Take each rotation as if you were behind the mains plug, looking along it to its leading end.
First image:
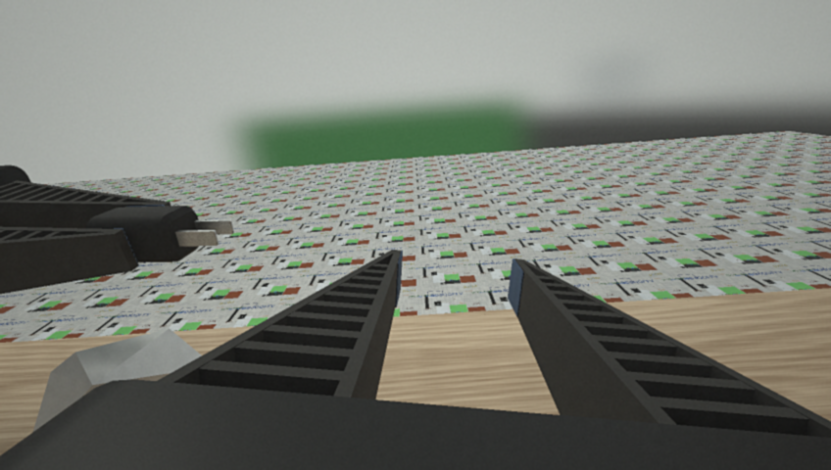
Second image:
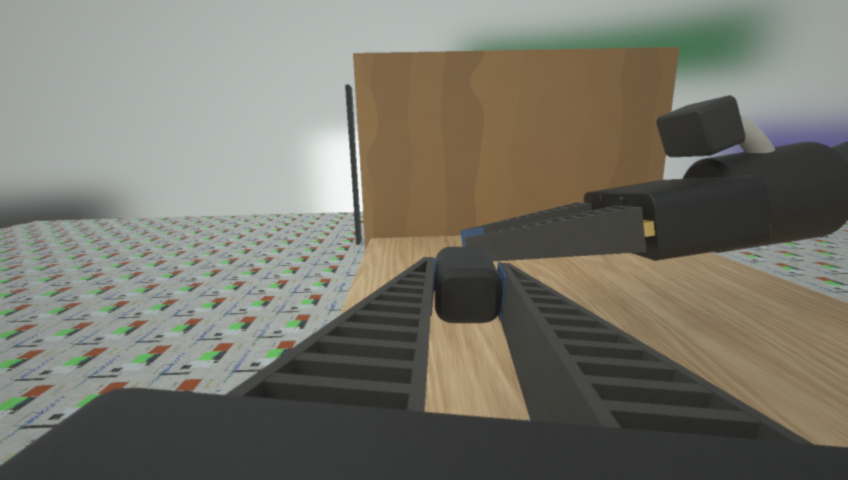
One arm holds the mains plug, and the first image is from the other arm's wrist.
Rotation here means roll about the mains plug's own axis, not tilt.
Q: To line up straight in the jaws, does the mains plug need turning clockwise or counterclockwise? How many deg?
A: Clockwise, 5°
